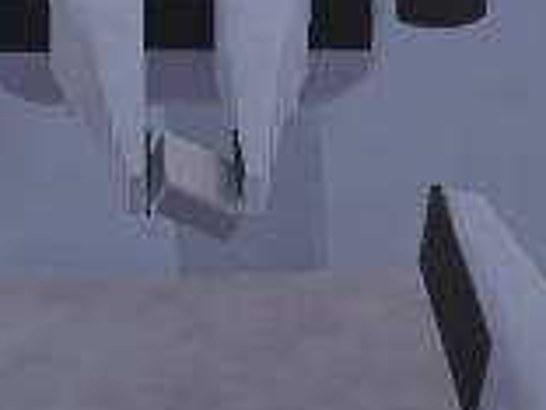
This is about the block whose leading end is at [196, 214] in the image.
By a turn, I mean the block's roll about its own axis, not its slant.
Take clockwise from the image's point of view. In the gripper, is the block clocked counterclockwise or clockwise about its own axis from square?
clockwise
